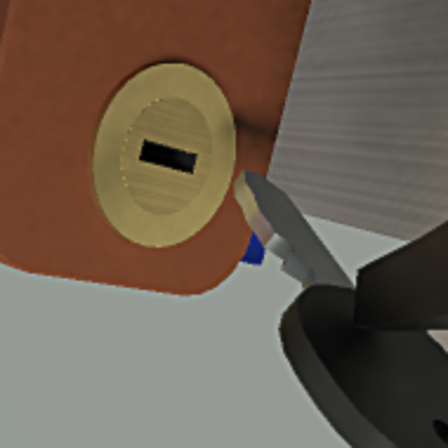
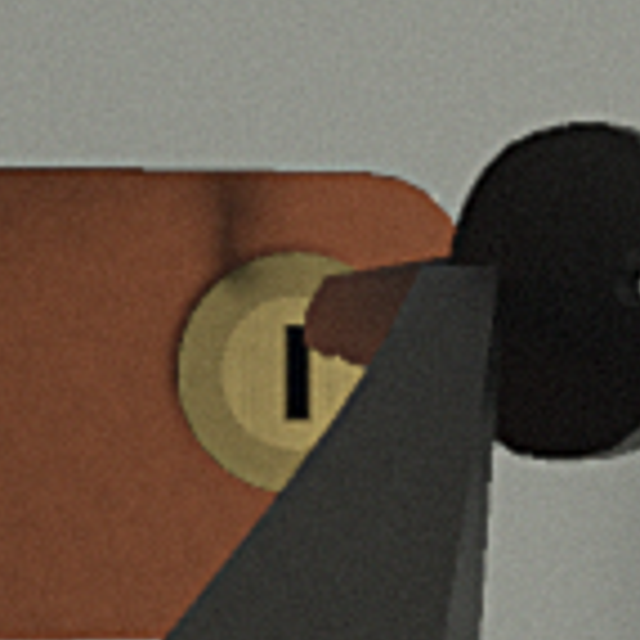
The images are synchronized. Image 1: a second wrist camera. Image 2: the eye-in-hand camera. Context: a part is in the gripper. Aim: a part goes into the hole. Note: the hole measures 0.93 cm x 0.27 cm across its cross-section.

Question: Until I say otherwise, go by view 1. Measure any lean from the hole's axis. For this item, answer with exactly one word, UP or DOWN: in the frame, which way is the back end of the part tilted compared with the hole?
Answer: DOWN
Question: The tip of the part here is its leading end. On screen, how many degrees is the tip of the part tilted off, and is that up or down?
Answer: 32°, up
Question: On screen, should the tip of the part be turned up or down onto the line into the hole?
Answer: down
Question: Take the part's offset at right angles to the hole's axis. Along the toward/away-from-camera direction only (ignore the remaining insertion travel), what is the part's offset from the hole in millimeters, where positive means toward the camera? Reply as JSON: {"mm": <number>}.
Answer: {"mm": -3.5}
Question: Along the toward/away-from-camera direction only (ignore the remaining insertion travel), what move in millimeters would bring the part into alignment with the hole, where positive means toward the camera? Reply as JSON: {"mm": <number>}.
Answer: {"mm": 3.5}
